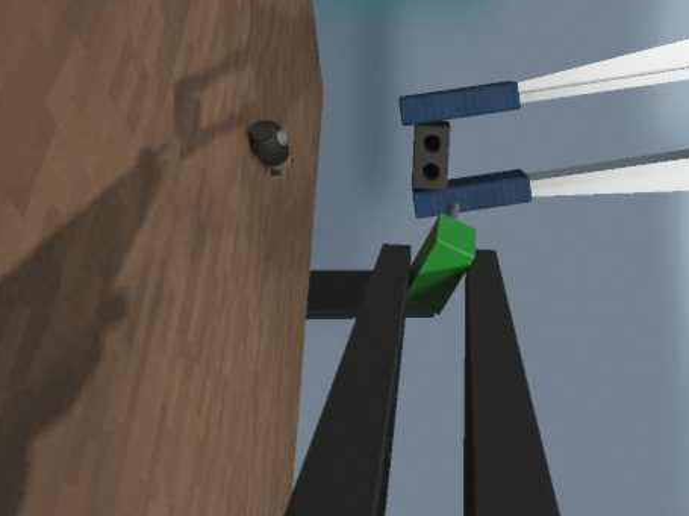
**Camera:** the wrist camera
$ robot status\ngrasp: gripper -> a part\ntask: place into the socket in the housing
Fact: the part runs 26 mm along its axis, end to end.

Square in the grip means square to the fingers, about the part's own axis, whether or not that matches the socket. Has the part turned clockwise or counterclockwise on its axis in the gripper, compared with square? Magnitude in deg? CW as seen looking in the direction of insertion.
clockwise, 23 degrees

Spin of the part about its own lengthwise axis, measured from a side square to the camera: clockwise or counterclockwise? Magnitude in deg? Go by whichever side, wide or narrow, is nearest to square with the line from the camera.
clockwise, 19 degrees

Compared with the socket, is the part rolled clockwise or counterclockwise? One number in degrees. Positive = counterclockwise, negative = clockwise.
-24

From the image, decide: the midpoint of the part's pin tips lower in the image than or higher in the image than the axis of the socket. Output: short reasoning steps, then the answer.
Tip at [445, 220], socket at [430, 158]
Gap along the axis ≈ 22.2 mm
Pushed straight in, it lands at [445, 203]
Its miss has a component of 45.4 px down in the image
Scale that way ≈ 3.51 px/mm
Offset = 45.4 / 3.51 = 12.9 mm
Answer: lower

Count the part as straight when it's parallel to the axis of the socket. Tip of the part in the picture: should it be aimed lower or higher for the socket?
lower

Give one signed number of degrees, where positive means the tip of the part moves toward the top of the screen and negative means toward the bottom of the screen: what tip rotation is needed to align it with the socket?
-15

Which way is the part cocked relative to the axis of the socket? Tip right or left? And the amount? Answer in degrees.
right, 4 degrees

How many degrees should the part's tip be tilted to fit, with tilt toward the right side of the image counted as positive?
-4°
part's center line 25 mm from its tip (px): [438, 275]
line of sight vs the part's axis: 28 degrees
